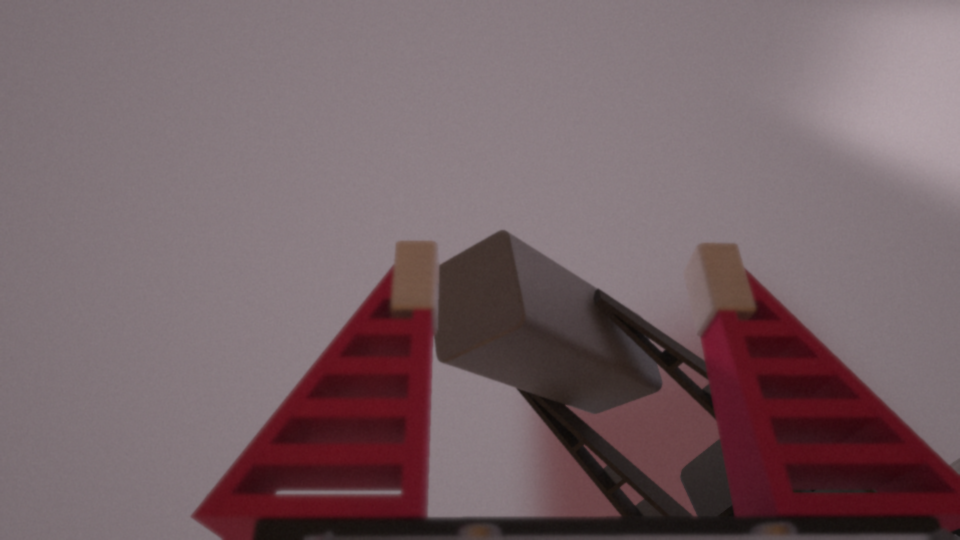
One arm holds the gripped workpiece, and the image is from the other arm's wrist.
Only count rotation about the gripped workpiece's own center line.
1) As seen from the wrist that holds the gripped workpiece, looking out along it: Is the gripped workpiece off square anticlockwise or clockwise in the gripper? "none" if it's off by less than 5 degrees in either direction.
Anticlockwise
